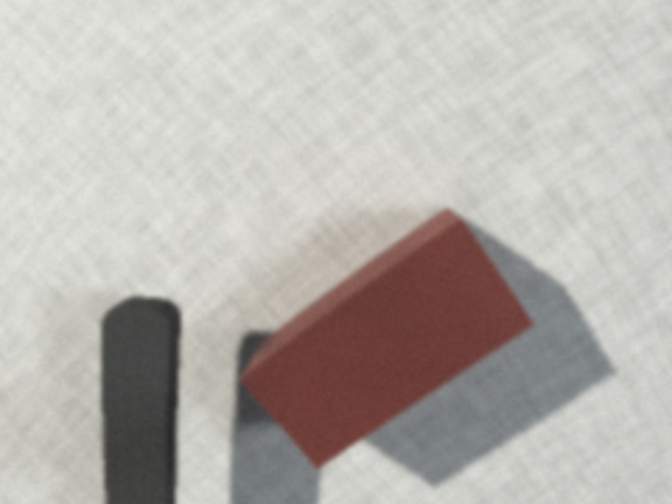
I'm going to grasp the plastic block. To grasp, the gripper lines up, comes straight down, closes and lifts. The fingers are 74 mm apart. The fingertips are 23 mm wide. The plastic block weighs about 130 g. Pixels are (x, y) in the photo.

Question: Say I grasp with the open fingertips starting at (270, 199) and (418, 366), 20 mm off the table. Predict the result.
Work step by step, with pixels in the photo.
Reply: Way in: a finger hits the plastic block at (453, 373).
Answer: A finger hits the plastic block on the way in.
